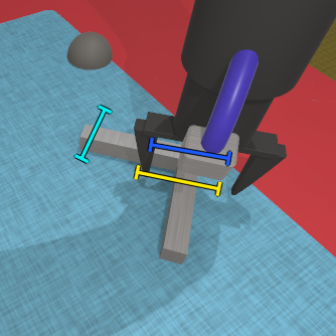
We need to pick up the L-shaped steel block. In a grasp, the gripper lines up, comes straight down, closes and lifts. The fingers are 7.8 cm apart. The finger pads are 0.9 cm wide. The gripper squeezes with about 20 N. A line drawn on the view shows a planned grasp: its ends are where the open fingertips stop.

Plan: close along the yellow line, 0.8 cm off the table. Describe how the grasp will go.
It's held firmly, and lifts cleanly.
